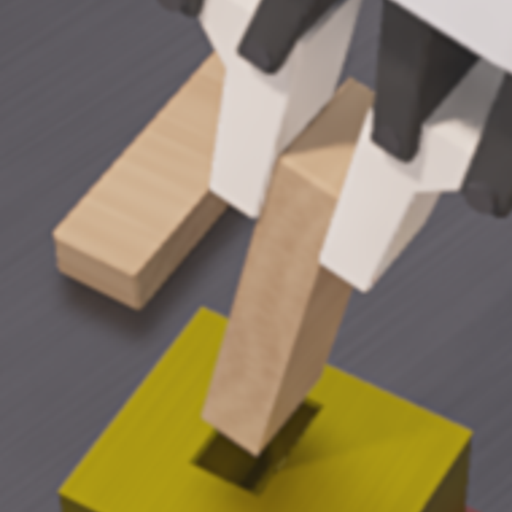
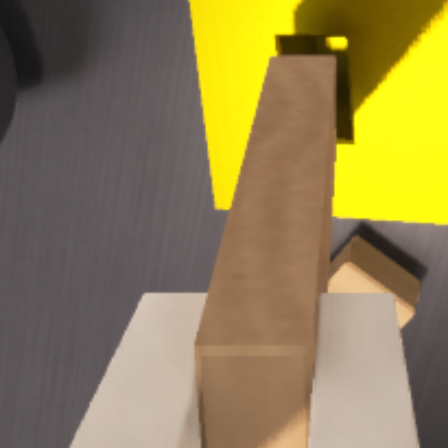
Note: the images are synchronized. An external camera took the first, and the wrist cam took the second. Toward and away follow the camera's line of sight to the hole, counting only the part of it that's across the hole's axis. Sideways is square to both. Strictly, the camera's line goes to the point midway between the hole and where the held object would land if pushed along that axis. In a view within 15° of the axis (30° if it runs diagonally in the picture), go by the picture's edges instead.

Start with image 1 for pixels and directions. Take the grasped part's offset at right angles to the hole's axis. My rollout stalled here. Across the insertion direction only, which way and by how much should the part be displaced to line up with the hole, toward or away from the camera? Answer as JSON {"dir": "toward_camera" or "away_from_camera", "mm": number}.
{"dir": "toward_camera", "mm": 0.8}

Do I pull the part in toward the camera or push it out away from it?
Pull it in toward the camera, 0.8 mm.

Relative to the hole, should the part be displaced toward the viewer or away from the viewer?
Toward the viewer

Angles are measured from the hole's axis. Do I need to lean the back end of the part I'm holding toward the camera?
No.

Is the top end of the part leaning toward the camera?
Yes

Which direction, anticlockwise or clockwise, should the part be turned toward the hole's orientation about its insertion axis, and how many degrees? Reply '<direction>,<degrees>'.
anticlockwise,3.2

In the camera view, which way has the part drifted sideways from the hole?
To the right

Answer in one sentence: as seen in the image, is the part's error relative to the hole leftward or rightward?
Its error is rightward.

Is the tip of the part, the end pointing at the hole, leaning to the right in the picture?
No
